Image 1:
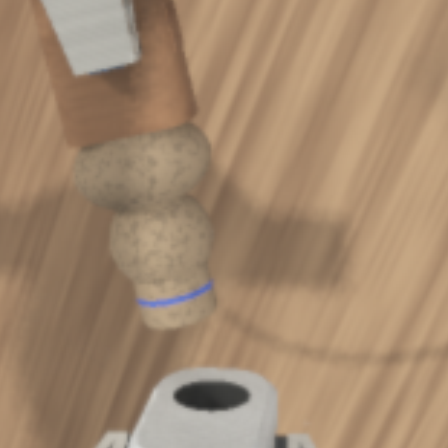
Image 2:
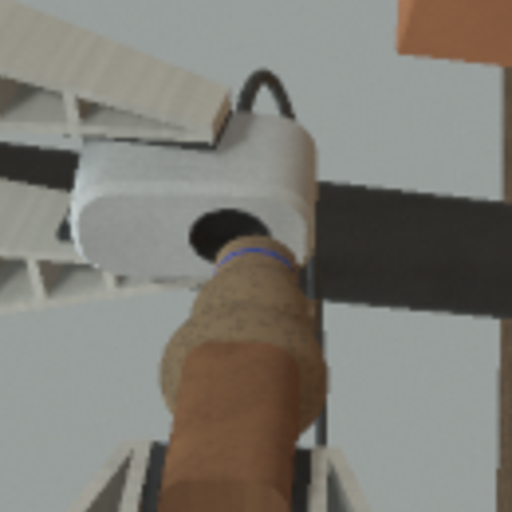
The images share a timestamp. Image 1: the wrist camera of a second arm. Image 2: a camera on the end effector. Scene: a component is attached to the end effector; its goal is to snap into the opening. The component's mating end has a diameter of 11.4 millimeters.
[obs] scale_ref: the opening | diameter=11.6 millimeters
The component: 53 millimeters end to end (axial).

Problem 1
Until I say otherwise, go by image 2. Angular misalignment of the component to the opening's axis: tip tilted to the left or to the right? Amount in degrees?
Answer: 2 deg right
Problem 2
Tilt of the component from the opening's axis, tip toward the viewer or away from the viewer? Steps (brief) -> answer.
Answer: If it were straight, the component would be seen about 46° from end-on
It's seen about 33° from end-on
Its back end leans 46 - 33 = 13° toward the viewer, so its tip points away from the viewer
So: away
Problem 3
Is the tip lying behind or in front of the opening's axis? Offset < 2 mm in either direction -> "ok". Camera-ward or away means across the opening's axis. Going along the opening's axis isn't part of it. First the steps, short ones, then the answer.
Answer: Image 2: tip at [257, 269], opening at [230, 238]
Image 1: tip at [181, 315], opening at [211, 395]
Let g be the gap along the axis, d the offset away from image 2's camera, and s the offset to the right in image 2
s ≈ 4.0 mm
In image 2 it looks 3.8 mm out along the axis: 0.71 g + 0.71 d - 0.01 s = 3.8
In image 1 it looks 12.0 mm out along the axis: 0.92 g - 0.09 d + 0.39 s = 12.0
Solving: g = 10.8 mm, d = -5.4 mm
So: in front
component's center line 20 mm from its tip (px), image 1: [148, 188]
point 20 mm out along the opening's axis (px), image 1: [211, 267]
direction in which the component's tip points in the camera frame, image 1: [0.21, 0.92, 0.33]
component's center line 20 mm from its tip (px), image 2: [246, 359]
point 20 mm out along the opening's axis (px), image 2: [221, 346]
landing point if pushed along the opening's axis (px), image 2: [260, 212]
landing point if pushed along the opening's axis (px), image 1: [182, 382]
